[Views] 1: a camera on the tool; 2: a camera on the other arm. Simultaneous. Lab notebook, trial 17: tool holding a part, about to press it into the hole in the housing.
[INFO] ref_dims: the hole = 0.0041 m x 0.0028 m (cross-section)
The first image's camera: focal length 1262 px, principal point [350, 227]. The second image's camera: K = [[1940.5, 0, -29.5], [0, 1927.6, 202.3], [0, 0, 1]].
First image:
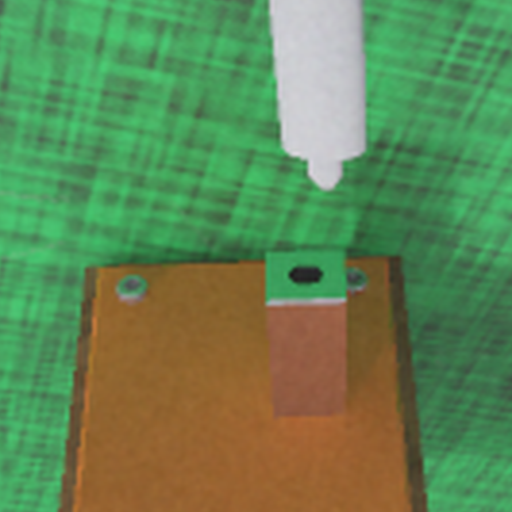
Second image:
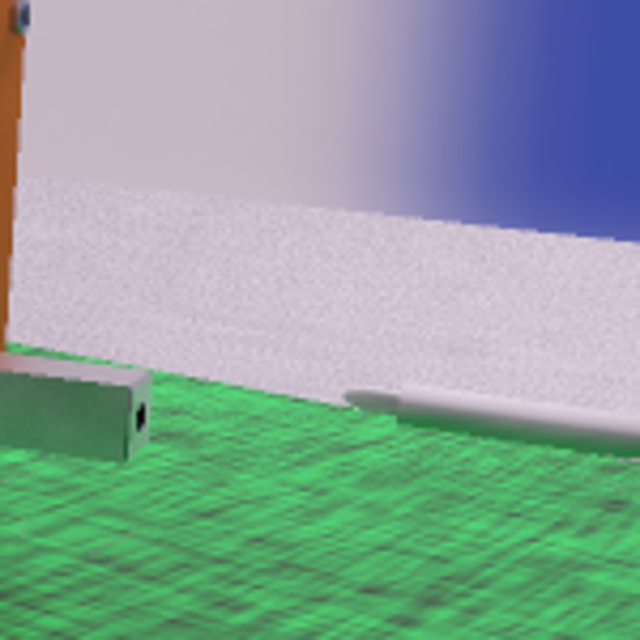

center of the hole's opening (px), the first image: [305, 274]
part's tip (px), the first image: [326, 185]
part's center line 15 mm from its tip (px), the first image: [320, 76]
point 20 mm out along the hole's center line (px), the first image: [303, 159]
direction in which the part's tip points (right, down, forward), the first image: [0.03, 0.68, 0.73]
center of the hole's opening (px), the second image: [140, 416]
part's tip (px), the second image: [345, 395]
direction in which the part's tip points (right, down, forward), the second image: [-0.95, -0.12, 0.28]
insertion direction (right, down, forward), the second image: [-0.94, -0.09, 0.32]
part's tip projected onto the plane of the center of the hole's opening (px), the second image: [138, 370]
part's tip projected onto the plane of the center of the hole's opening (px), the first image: [326, 310]

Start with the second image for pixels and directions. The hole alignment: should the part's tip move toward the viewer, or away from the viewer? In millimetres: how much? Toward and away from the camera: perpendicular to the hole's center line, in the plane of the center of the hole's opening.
3.4 mm away

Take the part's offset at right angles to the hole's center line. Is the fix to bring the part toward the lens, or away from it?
Away from the lens, 3.4 mm.

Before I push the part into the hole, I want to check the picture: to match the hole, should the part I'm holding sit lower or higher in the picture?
lower

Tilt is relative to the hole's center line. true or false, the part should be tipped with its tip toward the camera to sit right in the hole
false

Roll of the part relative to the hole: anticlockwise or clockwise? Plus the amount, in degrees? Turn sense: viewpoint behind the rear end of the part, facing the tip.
Hard to tell from this view: probably between 22 degrees clockwise and 8 degrees anticlockwise. A closer look or another angle would help.
